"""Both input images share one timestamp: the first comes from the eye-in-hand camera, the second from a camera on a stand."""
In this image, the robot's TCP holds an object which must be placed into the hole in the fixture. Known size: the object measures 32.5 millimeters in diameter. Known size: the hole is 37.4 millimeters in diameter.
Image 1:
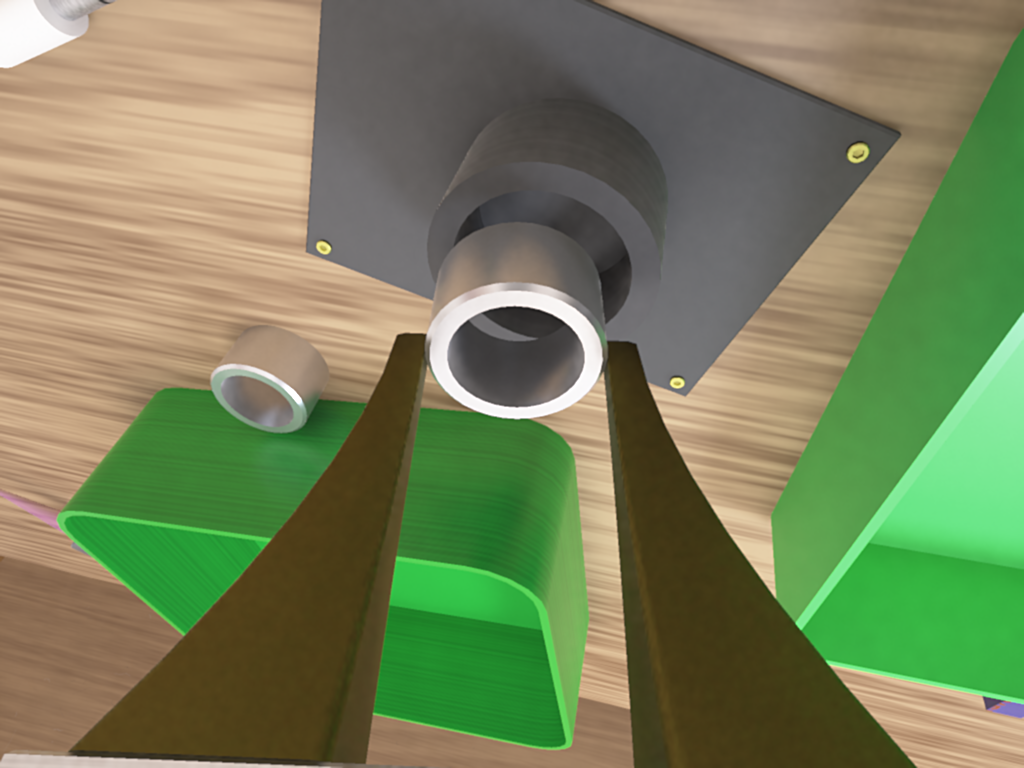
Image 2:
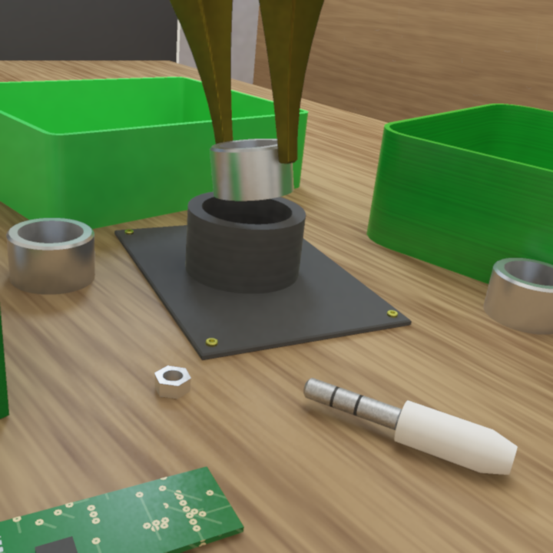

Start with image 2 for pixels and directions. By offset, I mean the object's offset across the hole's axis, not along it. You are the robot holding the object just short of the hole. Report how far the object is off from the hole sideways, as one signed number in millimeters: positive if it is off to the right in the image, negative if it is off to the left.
+2.1 mm
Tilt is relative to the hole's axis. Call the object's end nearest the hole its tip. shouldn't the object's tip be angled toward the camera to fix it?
no
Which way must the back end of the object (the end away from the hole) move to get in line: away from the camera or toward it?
Toward it
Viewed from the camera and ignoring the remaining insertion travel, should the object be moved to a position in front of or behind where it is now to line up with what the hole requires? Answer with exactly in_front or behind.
behind
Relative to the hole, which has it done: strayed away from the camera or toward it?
toward
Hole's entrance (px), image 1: (540, 272)
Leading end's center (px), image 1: (518, 294)
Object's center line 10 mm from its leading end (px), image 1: (517, 326)
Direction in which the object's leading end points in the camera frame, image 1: [0.03, -0.71, 0.71]
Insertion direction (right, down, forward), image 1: [0.21, -0.72, 0.66]
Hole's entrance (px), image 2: (247, 208)
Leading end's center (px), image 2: (253, 192)
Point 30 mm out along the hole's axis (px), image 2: (253, 136)
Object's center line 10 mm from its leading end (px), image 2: (252, 167)
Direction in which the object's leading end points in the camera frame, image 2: [0.06, 0.95, 0.31]
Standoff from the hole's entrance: 7.9 mm
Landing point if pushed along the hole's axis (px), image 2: (252, 210)
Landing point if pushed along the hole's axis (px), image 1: (526, 270)
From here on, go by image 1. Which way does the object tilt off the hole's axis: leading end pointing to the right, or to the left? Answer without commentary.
Left
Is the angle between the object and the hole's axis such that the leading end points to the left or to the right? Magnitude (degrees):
Left, 10°
